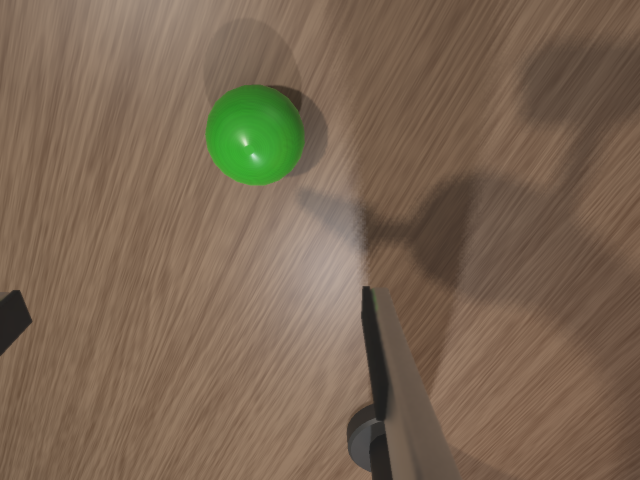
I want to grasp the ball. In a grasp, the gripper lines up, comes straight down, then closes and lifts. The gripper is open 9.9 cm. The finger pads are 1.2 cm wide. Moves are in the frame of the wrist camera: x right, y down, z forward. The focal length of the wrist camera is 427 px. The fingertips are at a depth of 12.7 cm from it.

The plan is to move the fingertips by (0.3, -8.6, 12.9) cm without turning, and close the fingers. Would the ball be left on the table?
No.

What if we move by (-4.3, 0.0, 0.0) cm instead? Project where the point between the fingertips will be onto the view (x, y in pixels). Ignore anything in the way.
(48, 303)

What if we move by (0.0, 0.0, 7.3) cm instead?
(240, 280)

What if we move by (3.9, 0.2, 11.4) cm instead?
(323, 277)

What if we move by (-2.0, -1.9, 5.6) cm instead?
(185, 238)

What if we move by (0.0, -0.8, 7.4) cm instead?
(240, 264)

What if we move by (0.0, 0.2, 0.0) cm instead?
(194, 309)

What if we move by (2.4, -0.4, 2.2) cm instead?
(282, 282)
